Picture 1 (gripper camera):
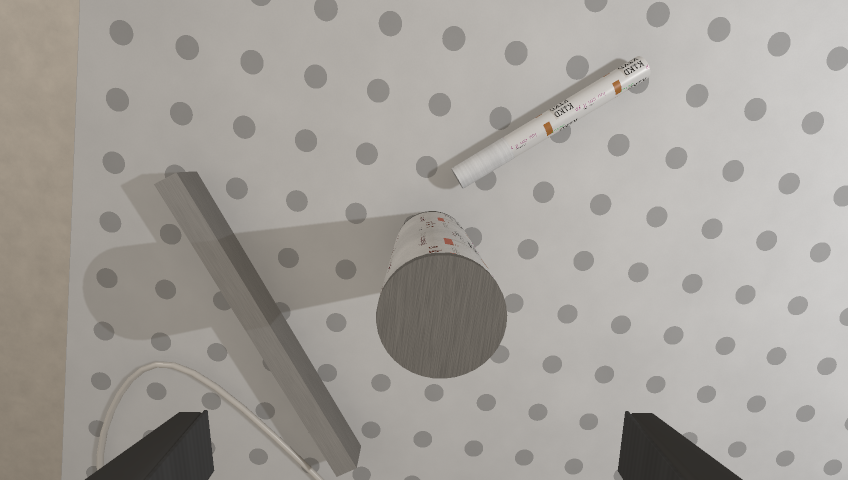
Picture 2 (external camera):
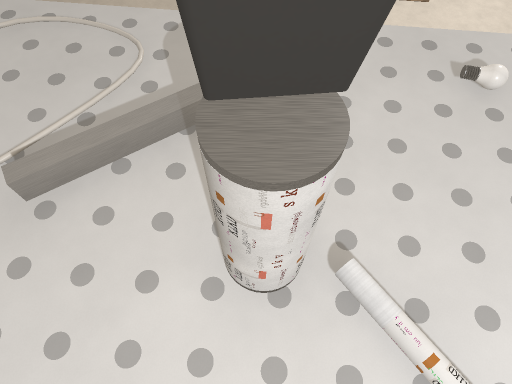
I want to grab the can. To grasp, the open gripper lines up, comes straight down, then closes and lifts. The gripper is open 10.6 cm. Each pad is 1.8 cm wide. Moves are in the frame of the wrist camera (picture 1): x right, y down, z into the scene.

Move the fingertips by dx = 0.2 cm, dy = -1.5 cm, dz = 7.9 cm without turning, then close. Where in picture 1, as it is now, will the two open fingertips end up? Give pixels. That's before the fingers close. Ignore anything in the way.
(309, 319) and (540, 320)

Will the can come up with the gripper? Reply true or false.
true

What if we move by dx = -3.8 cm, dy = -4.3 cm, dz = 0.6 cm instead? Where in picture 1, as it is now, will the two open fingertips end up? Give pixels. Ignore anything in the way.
(82, 272) and (470, 275)
